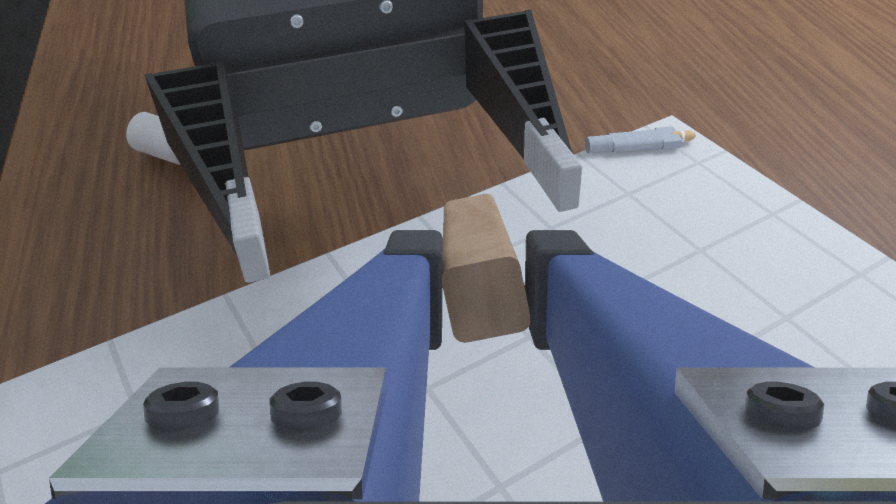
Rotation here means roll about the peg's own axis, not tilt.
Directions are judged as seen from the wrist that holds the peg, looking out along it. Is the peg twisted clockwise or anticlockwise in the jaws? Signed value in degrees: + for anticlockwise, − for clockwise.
12
